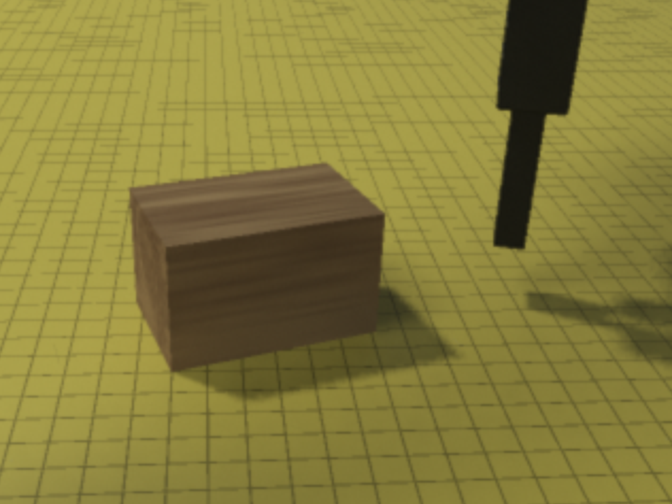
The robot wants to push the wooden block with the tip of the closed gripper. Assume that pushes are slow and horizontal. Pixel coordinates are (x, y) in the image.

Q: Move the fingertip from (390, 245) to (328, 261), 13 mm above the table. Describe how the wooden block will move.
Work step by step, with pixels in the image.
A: In the image, it goes mostly left.
The center of mass is at (254, 260). Projected to the push's height, it's at (254, 278).
The push's line passes through the center of mass.
Pushing left, through the center of mass, slides it with almost no turn.
Answer: It slides along with almost no turn.
